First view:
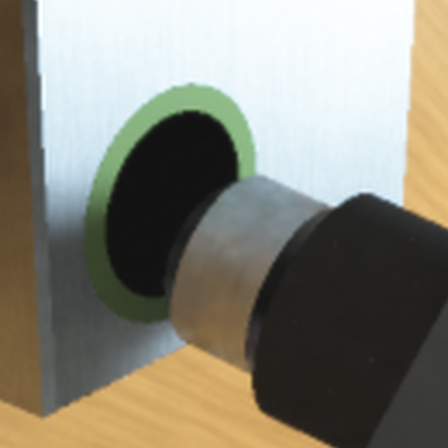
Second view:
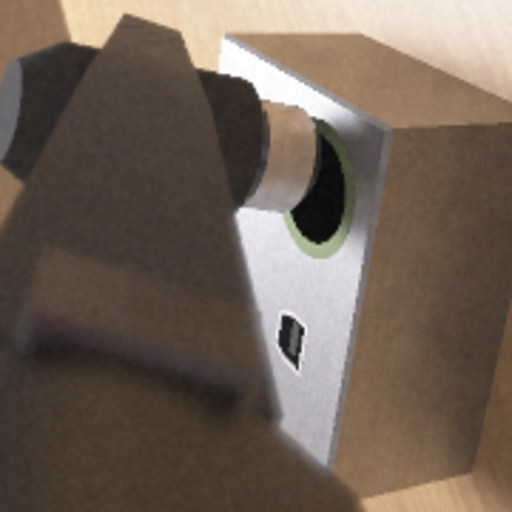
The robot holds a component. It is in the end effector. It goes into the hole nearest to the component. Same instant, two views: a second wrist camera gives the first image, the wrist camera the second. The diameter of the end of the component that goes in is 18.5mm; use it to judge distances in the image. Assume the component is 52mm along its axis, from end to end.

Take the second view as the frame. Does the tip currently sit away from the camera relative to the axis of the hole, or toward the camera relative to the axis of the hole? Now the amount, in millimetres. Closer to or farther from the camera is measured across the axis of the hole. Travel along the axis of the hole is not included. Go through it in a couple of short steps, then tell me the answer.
The second view: tip at (301, 161), hole at (314, 188)
The first view: tip at (204, 248), hole at (175, 204)
Let g be the gap along the axis, d the offset away from the second view's camera, and s the offset downward in the second view
s ≈ -4.7 mm
In the second view it looks 1.8 mm out along the axis: 0.84 g + 0.54 d + 0.01 s = 1.8
In the first view it looks 3.1 mm across the axis (down is positive): -0.81 d - 0.59 s = 3.1
Solving: g = 2.5 mm, d = -0.4 mm
So: 0.4 mm toward
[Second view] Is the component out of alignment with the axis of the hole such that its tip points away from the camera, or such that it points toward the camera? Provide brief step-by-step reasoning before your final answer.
If it were straight, the component would be seen about 58° from end-on
It's seen about 61° from end-on
Its tail end leans 61 - 58 = 3° away from the camera, so its tip points toward the camera
So: toward
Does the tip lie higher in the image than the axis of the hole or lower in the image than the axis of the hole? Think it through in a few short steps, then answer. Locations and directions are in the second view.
Tip at (301, 161), hole at (314, 188)
Gap along the axis ≈ 2.4 mm
Pushed straight in, it lands at (313, 160)
Its miss has a component of 27.2 px up in the image
Scale that way ≈ 5.81 px/mm
Offset = 27.2 / 5.81 = 4.7 mm
So: higher
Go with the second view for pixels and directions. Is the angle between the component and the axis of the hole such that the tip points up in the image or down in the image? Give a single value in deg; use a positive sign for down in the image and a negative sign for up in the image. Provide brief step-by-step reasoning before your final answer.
Tip at (301, 161)
50 mm back along its center line: (17, 112)
If it were straight, that would be at (17, 179)
The difference has a component of 67.5 px up in the image
At about 6.62 px/mm, that's 67.5 / 6.62 = 10.2 mm
Its tail end leans asin(10.2 / 50) = 12° that way, so its tip points down in the image
So: 12
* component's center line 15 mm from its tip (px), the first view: (332, 309)
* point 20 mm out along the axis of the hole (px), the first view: (338, 263)
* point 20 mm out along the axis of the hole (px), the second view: (211, 195)
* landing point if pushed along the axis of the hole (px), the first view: (185, 241)
